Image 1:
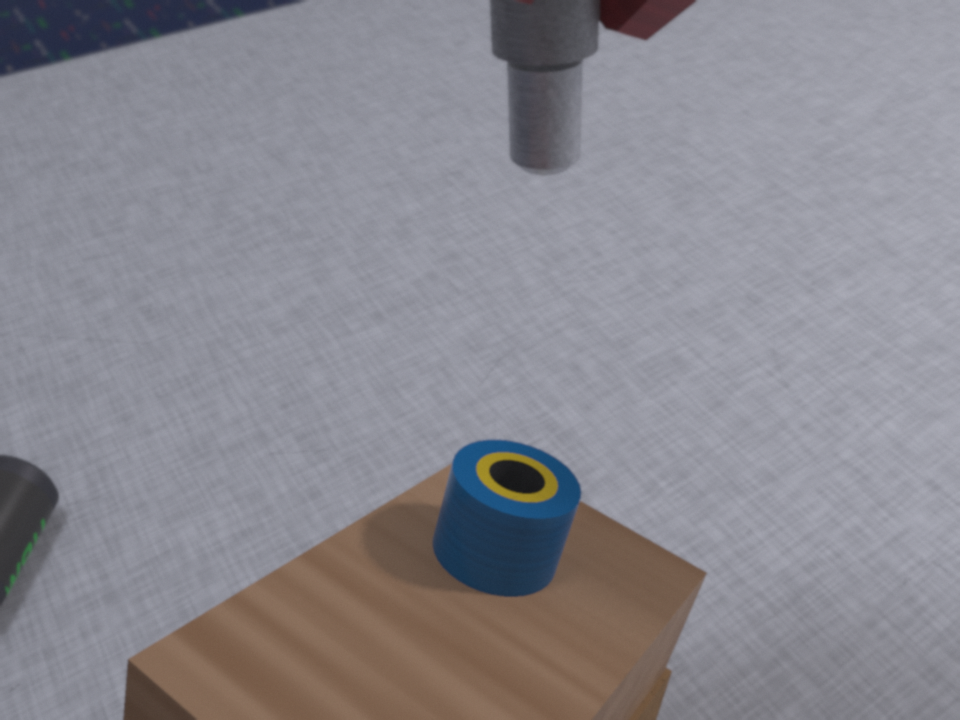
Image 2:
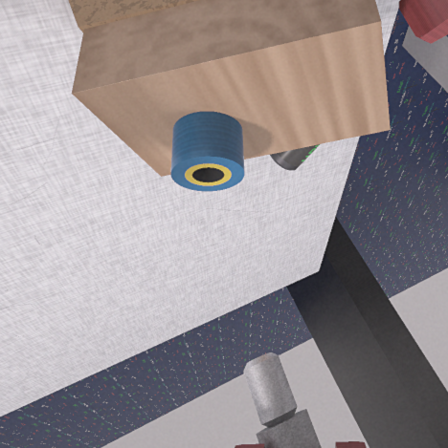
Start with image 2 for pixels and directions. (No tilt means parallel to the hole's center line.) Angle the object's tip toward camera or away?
away

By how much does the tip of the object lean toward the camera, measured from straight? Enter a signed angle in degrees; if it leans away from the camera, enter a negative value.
2°

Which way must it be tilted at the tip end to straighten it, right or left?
right

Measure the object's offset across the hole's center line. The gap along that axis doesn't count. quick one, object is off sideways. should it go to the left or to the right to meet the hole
to the left

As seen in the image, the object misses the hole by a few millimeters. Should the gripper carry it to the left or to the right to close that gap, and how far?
To the left, 11.6 mm

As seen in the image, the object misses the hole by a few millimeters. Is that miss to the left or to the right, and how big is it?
To the right, 11.6 mm
